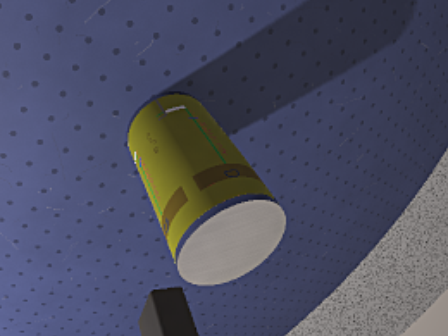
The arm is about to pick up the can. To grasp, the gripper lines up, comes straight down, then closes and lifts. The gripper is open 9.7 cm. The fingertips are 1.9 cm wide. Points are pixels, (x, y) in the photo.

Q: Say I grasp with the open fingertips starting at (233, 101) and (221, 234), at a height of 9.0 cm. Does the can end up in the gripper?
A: No
